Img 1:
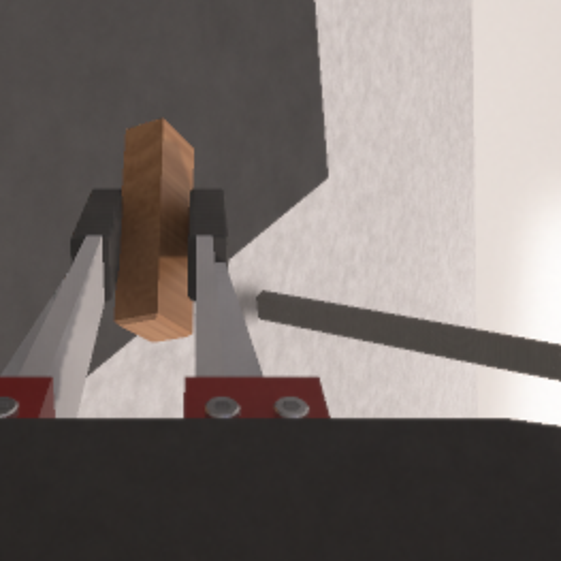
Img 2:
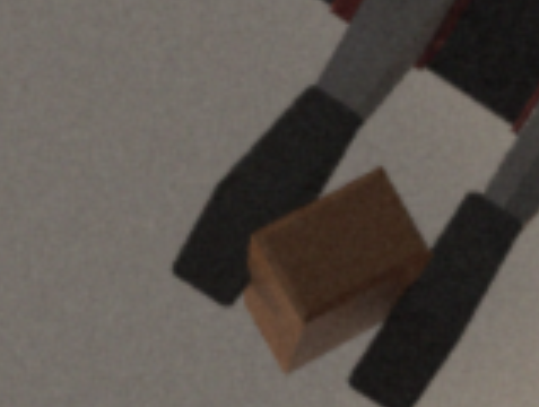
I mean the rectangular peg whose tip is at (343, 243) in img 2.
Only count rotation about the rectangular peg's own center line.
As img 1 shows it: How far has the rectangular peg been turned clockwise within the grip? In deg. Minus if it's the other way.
-28
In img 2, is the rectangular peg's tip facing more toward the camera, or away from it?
toward
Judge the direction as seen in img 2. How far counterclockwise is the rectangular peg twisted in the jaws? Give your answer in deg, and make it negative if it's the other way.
-28
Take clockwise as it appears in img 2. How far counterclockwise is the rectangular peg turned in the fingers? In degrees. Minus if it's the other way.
-28
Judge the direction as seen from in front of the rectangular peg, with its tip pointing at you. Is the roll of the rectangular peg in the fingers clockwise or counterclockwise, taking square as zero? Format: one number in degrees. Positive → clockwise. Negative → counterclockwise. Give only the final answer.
28
